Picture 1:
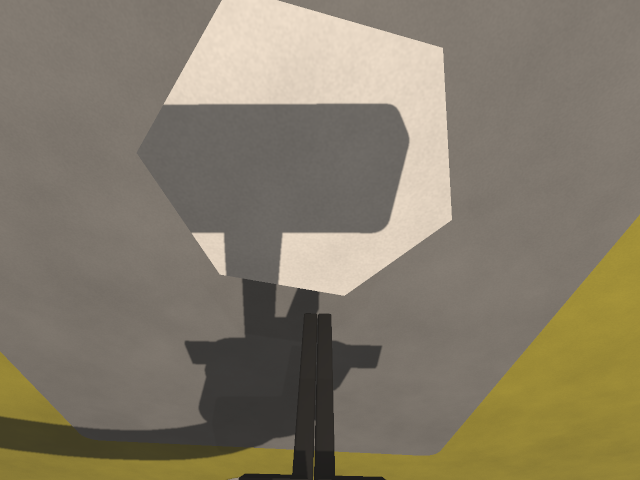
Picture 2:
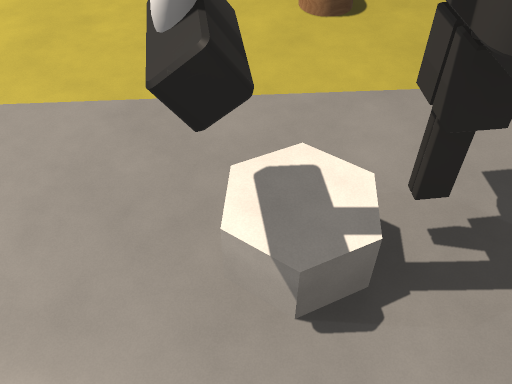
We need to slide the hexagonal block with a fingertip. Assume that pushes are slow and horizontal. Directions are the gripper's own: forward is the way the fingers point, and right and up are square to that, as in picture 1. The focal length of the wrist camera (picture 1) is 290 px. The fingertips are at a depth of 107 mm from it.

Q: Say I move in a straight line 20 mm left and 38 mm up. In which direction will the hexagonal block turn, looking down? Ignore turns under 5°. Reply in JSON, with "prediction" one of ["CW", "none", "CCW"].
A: {"prediction": "CW"}

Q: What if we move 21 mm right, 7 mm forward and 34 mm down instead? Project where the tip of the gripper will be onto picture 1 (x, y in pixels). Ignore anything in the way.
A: [361, 362]

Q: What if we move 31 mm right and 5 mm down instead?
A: [398, 337]

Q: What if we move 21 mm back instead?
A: [316, 382]

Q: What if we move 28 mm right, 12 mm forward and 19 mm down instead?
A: [380, 332]

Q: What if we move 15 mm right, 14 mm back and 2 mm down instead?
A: [362, 366]

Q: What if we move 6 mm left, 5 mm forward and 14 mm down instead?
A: [303, 337]

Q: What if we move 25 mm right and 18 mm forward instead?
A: [378, 293]
